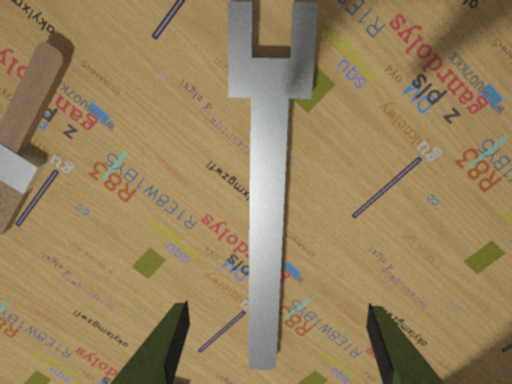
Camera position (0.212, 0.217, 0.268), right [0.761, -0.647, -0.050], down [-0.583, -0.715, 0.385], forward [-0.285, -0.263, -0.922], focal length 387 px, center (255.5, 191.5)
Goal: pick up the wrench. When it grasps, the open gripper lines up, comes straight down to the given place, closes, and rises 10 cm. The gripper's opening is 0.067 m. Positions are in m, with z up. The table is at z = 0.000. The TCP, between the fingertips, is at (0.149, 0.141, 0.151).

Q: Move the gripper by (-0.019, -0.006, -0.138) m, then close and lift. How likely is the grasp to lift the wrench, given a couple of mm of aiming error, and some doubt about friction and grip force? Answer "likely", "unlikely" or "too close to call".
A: too close to call
